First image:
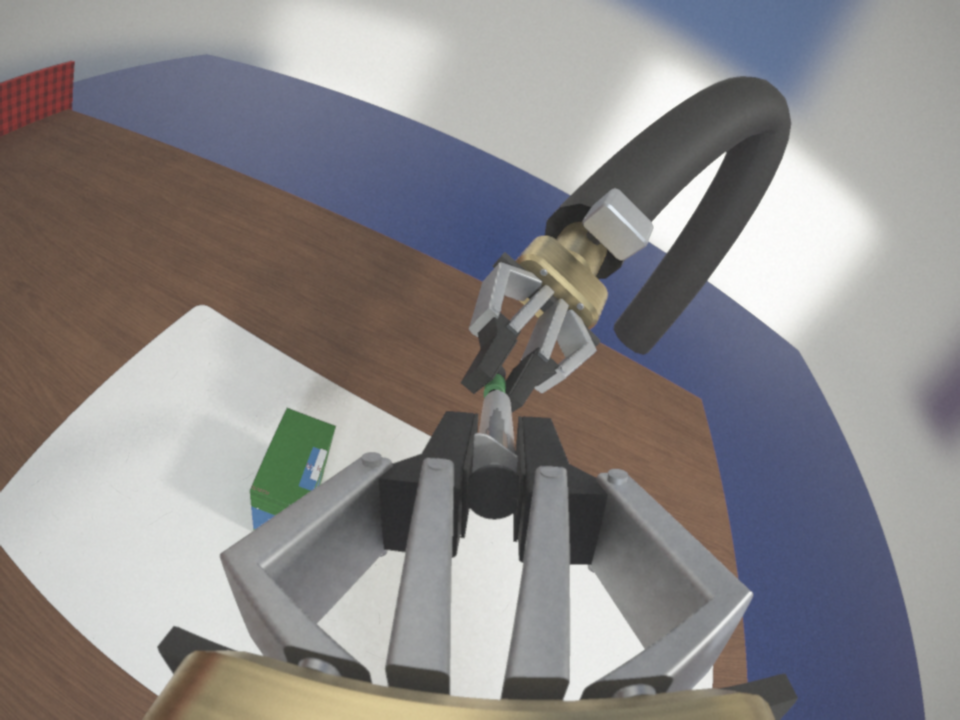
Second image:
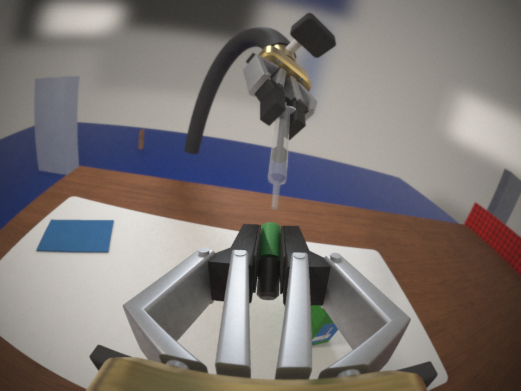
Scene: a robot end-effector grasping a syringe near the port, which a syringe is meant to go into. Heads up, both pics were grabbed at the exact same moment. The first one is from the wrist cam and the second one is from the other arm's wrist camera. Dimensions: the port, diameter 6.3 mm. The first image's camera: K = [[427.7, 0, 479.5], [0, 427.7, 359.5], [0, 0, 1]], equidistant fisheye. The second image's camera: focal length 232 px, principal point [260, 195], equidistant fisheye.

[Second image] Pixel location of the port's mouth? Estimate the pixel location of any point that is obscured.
[271, 227]

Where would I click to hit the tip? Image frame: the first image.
[497, 393]

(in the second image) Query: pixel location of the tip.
[274, 208]

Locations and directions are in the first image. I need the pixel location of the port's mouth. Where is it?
[494, 394]

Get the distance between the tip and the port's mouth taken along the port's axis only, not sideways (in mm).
10.4 mm

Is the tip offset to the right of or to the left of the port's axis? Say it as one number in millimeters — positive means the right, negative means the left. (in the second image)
1.6

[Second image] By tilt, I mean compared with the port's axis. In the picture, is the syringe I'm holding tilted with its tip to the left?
Yes

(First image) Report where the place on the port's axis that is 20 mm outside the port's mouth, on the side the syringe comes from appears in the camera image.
[492, 408]

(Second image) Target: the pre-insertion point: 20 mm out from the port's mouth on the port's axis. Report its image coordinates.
[272, 200]

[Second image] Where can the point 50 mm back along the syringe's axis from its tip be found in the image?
[279, 149]

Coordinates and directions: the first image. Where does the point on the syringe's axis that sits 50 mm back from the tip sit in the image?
[496, 421]

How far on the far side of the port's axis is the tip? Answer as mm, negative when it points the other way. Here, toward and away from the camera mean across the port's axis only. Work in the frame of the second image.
-4.5

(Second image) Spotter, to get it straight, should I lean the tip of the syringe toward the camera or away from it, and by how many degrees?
Toward the camera, 6°

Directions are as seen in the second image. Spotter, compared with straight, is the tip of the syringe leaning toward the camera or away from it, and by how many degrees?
Away from the camera, 6°

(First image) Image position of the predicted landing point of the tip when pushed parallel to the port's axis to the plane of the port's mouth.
[497, 386]

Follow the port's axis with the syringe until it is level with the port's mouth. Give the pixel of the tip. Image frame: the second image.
[273, 223]
